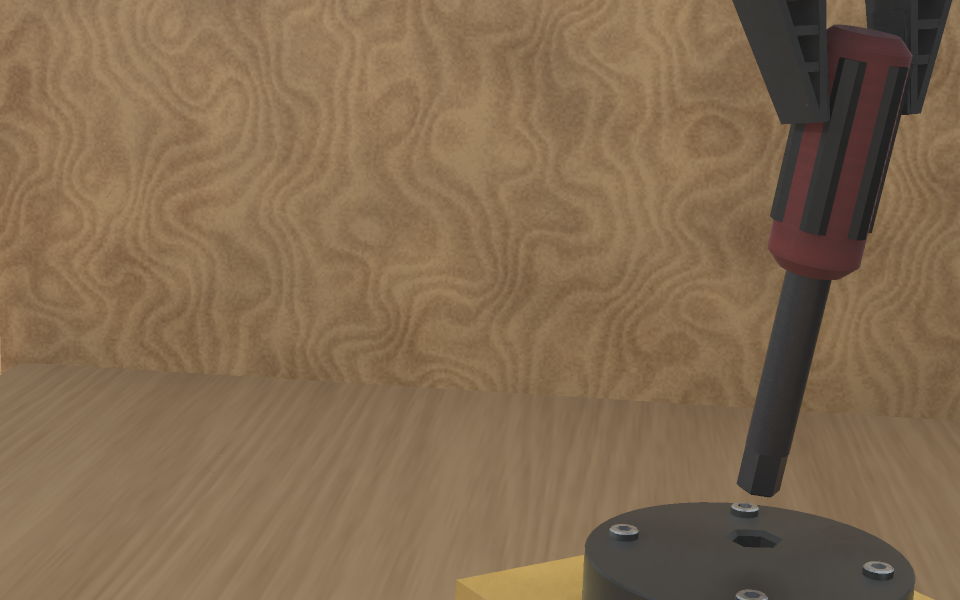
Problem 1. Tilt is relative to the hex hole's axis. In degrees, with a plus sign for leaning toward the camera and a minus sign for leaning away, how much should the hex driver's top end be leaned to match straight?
-4°

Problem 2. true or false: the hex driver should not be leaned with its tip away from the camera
true

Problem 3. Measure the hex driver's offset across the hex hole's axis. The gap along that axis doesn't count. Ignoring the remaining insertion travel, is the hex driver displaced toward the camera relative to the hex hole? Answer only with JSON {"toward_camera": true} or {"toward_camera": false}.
{"toward_camera": true}

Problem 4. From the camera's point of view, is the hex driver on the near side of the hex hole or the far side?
The near side.

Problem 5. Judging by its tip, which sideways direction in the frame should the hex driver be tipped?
Right
